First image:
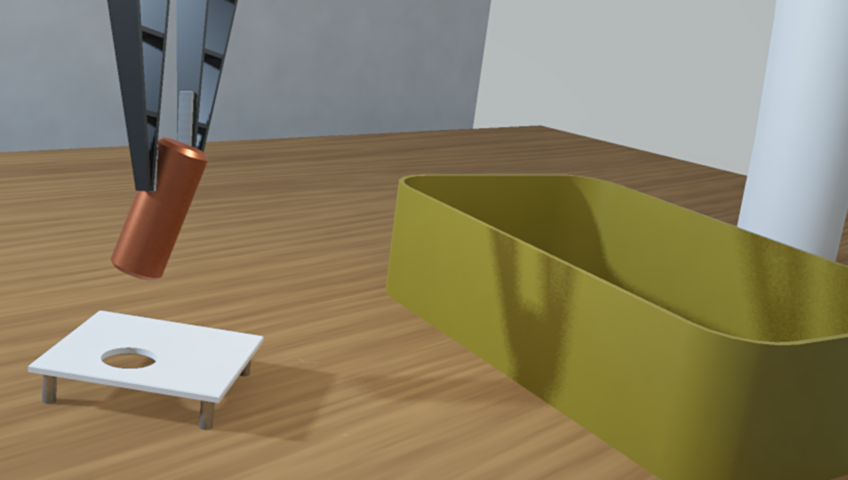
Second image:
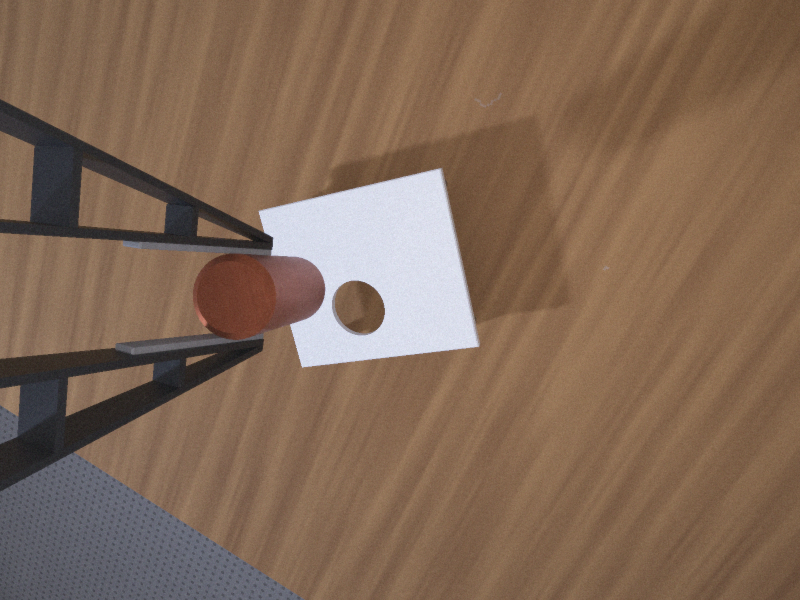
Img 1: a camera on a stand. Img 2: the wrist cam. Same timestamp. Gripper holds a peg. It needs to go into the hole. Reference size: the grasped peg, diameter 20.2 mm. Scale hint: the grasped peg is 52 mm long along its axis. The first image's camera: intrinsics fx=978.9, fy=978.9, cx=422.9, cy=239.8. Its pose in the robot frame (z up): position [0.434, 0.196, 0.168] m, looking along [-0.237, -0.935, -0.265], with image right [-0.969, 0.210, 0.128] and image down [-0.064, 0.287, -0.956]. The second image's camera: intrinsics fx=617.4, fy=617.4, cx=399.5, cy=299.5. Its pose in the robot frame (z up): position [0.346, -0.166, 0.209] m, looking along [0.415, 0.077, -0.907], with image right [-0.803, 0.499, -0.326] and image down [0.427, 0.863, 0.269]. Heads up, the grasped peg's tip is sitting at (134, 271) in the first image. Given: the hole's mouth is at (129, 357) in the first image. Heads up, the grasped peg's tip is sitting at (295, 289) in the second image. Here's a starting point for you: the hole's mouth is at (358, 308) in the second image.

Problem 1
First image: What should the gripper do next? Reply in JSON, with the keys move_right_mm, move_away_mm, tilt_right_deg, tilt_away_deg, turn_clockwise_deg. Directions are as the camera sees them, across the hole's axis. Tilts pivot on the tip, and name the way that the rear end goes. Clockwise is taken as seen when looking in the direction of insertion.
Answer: {"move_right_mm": -0.3, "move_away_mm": -16.5, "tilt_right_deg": -17, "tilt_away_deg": -4, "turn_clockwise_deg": 0}
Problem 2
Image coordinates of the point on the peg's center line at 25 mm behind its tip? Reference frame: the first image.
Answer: (158, 211)
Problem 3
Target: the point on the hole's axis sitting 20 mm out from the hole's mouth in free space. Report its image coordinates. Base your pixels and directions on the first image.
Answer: (132, 307)
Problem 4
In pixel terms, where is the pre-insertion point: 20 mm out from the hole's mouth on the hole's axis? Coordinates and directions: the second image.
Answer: (334, 325)
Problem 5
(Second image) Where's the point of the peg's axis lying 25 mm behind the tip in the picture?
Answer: (269, 292)
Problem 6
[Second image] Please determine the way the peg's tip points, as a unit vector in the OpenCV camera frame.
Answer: [0.12, -0.05, 0.99]
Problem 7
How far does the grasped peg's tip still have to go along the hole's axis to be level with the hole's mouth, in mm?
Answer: 28 mm
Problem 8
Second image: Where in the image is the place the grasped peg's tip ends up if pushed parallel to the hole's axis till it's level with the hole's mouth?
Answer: (333, 268)
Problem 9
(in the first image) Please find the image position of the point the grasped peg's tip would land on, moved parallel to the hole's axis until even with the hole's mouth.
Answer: (131, 340)
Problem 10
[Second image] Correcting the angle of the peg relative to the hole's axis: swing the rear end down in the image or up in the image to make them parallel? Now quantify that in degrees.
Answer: down, 13.3 deg
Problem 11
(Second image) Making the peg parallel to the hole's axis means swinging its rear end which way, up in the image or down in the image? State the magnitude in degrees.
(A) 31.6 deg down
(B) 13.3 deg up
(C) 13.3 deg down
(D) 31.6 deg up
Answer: C
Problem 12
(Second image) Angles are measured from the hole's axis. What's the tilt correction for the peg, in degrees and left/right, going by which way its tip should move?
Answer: 11.9° right
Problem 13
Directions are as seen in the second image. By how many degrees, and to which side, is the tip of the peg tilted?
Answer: 11.9° to the left
